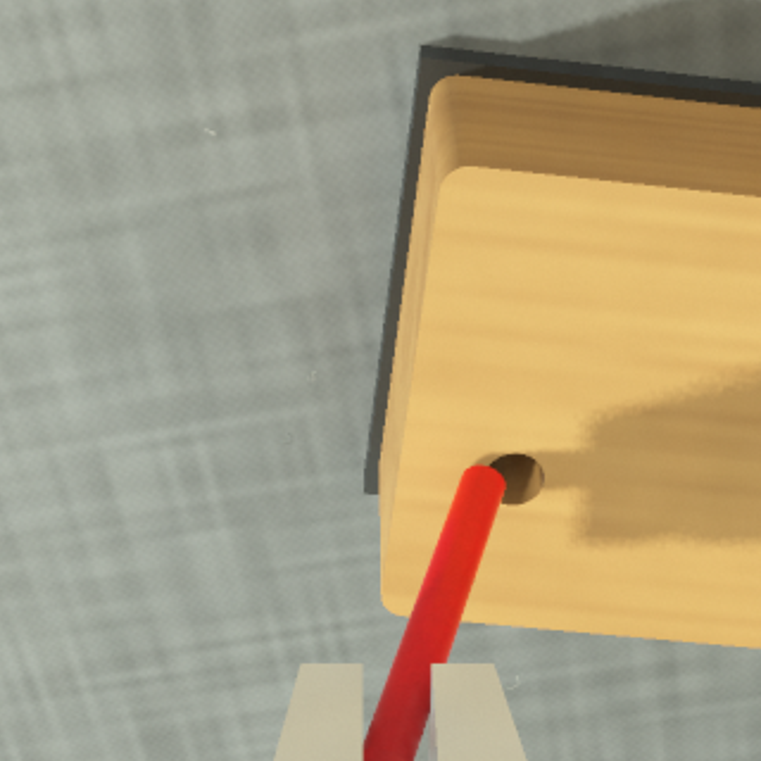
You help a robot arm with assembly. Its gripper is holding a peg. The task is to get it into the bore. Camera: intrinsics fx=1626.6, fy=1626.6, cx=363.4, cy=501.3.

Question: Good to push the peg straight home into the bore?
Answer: Not yet. Swing the peg's rear end 17° to the right and 7° nearer to the camera, pivoting on its tip. Move the peg 3 mm to the right and 1 mm further from the camera. Then push it straight in.
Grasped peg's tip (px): (483, 482)
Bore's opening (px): (513, 479)
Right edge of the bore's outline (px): (544, 475)
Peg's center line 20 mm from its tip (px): (438, 611)
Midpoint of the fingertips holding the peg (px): (396, 718)
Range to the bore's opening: 17.7 cm
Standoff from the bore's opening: 2 mm
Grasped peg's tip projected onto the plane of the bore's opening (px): (482, 474)
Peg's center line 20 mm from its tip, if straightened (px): (496, 591)
